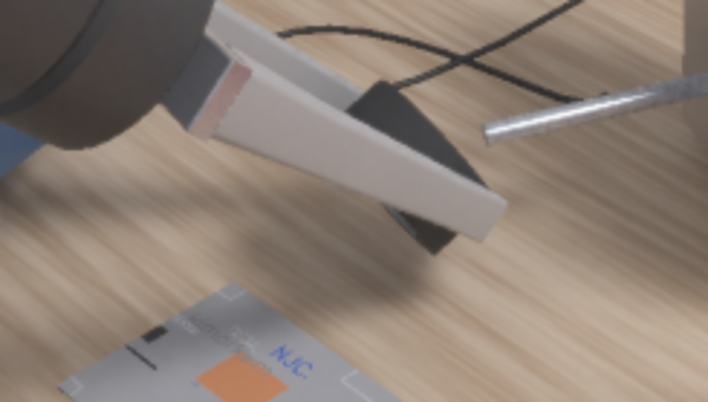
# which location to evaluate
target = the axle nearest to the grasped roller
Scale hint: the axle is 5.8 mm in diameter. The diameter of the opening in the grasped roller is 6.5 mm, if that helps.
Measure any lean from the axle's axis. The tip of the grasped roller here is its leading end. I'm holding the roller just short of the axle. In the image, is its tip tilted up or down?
Up
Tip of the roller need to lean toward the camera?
No
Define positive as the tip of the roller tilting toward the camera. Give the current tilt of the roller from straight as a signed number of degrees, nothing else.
6
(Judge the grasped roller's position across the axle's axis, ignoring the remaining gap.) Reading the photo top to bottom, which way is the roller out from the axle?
Toward the top
